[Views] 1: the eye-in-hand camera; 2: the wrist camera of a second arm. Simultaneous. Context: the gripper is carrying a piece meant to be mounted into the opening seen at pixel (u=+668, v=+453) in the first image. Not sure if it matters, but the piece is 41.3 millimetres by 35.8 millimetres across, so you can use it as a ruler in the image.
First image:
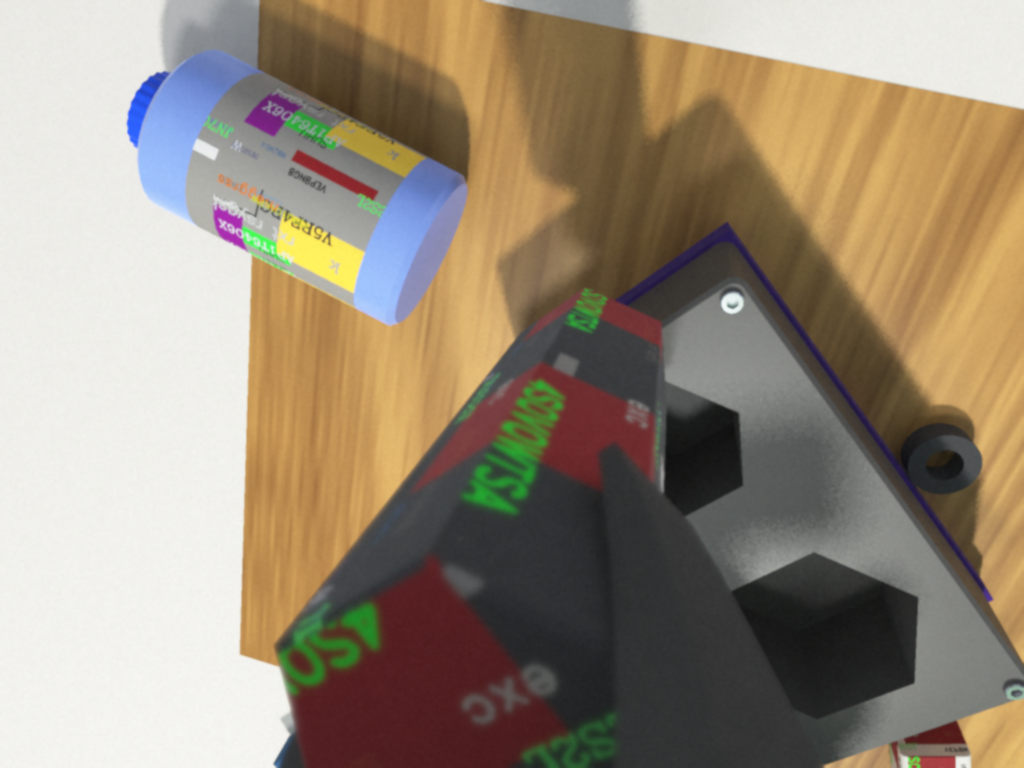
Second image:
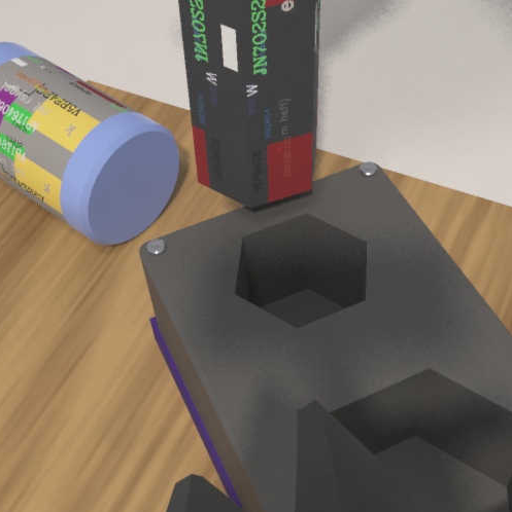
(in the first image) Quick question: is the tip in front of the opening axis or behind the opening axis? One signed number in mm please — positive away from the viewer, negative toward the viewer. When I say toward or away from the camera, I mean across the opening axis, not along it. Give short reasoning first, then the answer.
The first image: tip at (593, 365), opening at (668, 453)
The second image: tip at (258, 166), opening at (302, 267)
Let g be the gap along the axis, d the offset away from the first image's camera, and s the offset to the right in the first image
s ≈ -22.8 mm
In the first image it looks -21.7 mm out along the axis: 0.47 g + 0.87 d + 0.1 s = -21.7
In the second image it looks 32.7 mm out along the axis: 0.62 g - 0.75 d - 0.23 s = 32.7
Solving: g = 10.5 mm, d = -28.0 mm
=> -28.0

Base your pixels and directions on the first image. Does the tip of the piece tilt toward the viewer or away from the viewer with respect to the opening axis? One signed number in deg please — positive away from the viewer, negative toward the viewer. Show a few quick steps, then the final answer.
If it were straight, the piece would be seen about 22° from end-on
It's seen about 18° from end-on
Its back end leans 22 - 18 = 4° toward the viewer, so its tip points away from the viewer
=> +4

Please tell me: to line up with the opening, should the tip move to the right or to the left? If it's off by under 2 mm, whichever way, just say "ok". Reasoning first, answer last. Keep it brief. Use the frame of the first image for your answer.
Tip at (593, 365), opening at (668, 453)
Gap along the axis ≈ 10.6 mm
Pushed straight in, it lands at (597, 351)
Its miss has a component of 83.8 px to the left
Scale that way ≈ 3.67 px/mm
Offset = 83.8 / 3.67 = 22.8 mm
=> right

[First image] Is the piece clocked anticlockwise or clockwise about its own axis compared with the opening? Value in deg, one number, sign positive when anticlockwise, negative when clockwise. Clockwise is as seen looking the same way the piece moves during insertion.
-1

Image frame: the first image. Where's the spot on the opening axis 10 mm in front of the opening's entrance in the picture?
(667, 471)

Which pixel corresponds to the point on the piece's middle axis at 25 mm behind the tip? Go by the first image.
(582, 397)

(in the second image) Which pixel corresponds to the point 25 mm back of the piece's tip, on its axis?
(256, 102)

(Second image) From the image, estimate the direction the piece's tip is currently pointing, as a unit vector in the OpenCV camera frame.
[0.00, 0.68, 0.74]

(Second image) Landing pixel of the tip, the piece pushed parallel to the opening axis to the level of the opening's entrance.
(260, 189)

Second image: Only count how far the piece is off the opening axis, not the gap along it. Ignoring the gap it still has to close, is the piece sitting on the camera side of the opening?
No

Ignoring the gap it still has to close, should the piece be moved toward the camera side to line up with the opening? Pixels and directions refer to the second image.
Yes
